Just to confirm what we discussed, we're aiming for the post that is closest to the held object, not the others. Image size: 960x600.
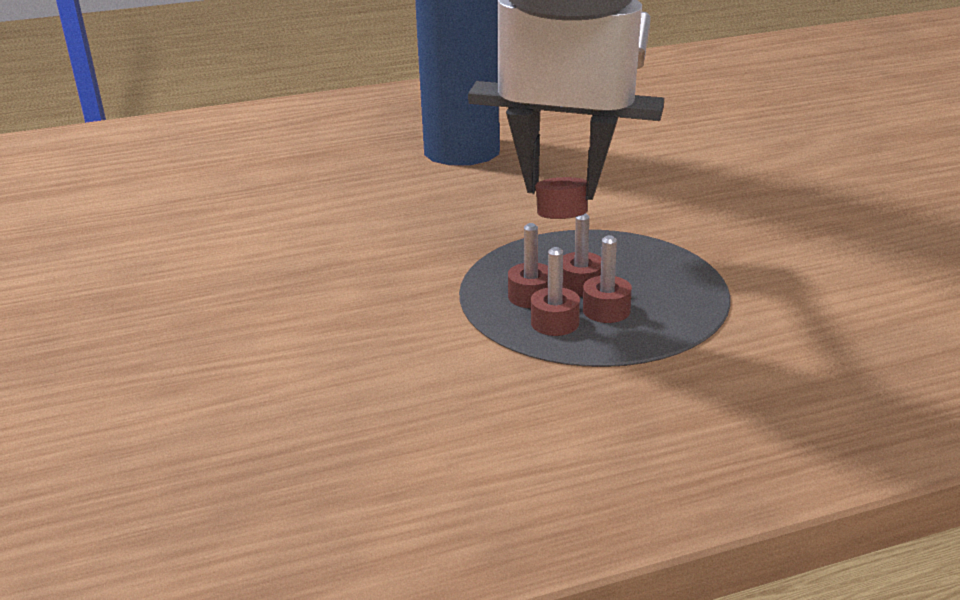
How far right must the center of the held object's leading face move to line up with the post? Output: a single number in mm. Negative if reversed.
-3.3
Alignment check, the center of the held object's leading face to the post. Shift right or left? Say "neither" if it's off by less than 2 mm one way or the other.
Left
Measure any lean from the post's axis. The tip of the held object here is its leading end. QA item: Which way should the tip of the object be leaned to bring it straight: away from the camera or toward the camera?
The tip should be leaned 10° away from the camera.
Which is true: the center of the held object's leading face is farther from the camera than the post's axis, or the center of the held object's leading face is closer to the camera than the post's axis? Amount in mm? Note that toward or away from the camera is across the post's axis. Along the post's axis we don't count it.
4.2 mm farther
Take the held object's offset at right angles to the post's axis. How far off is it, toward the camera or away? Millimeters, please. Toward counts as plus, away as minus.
-4.2 mm
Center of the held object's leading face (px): x=562, y=212
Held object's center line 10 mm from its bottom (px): x=561, y=193
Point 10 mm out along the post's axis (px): x=555, y=231
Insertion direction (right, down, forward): [0.03, 0.86, 0.51]
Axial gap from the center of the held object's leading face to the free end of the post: 19.1 mm
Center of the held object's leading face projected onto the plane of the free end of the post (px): x=562, y=245
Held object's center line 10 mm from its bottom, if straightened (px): x=562, y=194
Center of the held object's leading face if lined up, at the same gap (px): x=556, y=215
